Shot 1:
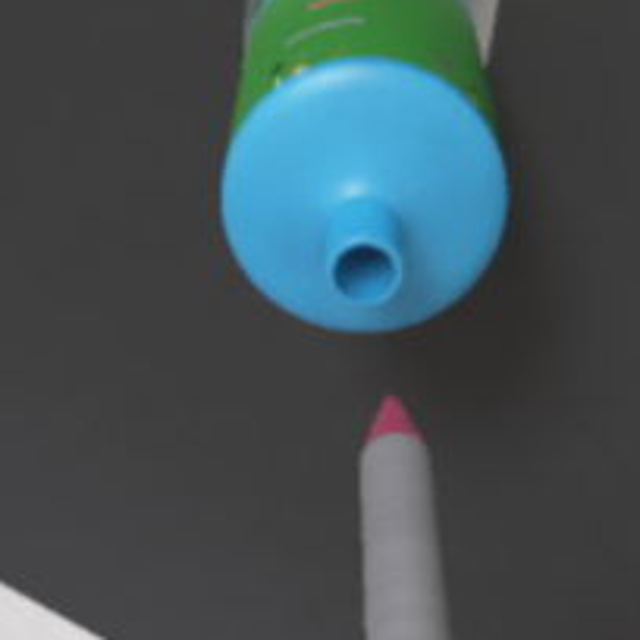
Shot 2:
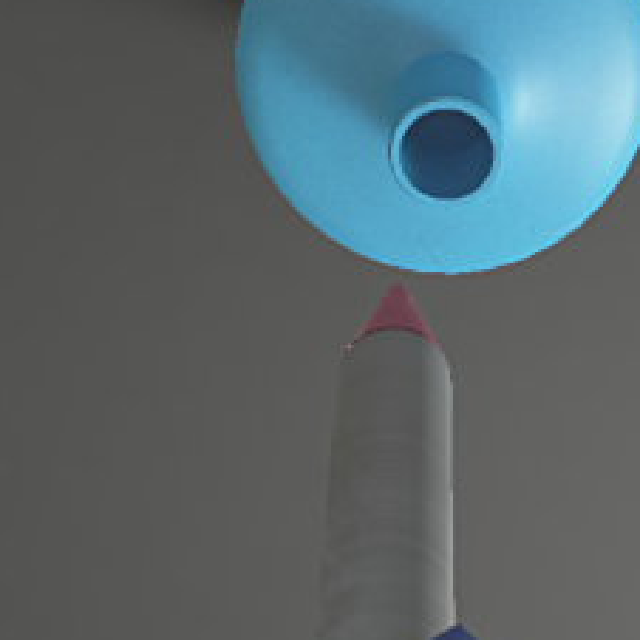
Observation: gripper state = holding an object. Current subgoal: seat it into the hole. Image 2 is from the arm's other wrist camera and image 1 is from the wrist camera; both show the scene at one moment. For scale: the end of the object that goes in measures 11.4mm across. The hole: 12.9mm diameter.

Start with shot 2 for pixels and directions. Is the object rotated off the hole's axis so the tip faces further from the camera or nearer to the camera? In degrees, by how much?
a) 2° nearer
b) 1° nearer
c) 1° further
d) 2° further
a

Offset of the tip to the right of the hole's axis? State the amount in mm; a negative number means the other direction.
-6

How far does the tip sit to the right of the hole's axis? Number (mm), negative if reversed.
-6

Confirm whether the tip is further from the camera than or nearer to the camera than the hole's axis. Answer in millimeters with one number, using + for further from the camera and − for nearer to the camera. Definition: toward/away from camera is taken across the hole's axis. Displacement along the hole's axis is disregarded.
0
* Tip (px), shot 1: (390, 401)
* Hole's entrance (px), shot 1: (364, 273)
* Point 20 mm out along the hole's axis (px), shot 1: (364, 328)
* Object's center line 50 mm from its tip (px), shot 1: (405, 593)
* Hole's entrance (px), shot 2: (446, 155)
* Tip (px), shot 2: (397, 293)
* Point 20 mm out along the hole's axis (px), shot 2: (447, 219)
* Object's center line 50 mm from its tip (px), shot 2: (386, 576)
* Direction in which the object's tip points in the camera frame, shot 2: [-0.03, -0.66, 0.75]
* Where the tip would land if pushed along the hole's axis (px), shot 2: (404, 157)
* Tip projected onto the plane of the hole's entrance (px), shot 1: (387, 288)

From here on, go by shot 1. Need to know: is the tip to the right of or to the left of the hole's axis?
Right

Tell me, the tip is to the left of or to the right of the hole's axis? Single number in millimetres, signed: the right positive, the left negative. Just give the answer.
5

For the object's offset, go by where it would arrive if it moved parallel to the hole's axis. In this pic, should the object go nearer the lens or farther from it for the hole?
Nearer

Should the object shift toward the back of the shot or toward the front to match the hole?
Toward the front
